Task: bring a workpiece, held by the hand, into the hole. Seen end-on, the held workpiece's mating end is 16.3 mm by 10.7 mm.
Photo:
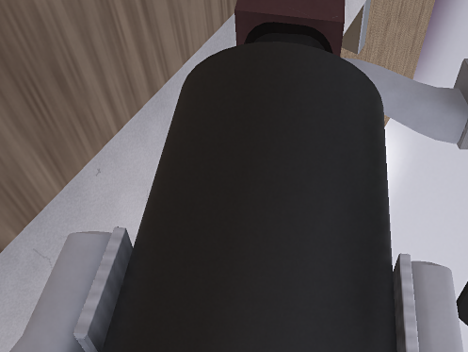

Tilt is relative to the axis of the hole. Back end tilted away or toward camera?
away

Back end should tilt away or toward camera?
toward

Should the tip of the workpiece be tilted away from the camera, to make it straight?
Yes

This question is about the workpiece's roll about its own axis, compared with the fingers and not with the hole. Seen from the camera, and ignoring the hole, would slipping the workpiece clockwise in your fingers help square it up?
Yes

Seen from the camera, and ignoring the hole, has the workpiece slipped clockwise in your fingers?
No

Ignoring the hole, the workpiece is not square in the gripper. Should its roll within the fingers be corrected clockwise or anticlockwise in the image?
Clockwise

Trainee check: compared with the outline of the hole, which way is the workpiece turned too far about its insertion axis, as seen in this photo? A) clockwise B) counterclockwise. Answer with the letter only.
B

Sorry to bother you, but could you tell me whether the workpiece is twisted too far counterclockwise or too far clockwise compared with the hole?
Counterclockwise
